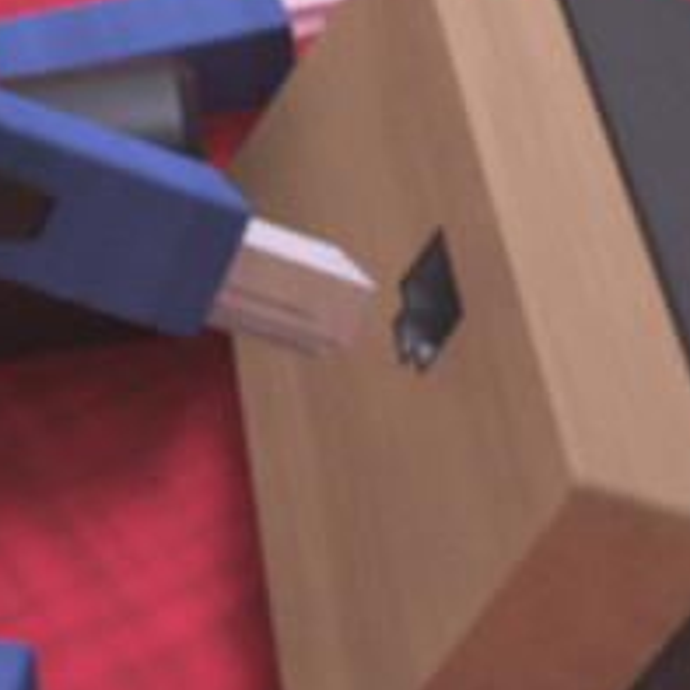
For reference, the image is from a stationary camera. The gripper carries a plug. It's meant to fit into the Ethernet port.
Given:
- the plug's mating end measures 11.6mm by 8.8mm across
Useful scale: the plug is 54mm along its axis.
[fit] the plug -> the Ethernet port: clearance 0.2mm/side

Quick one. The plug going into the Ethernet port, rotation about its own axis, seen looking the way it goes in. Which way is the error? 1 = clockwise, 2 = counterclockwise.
2
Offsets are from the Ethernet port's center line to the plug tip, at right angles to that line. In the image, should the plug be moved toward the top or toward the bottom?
Top
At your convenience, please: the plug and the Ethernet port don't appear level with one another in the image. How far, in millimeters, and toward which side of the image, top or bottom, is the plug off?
Toward the bottom, 3 mm
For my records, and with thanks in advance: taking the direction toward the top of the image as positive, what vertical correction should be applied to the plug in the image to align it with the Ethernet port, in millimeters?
+3 mm
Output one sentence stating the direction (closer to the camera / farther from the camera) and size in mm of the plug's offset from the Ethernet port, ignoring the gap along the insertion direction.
The plug is 4 mm closer to the camera.
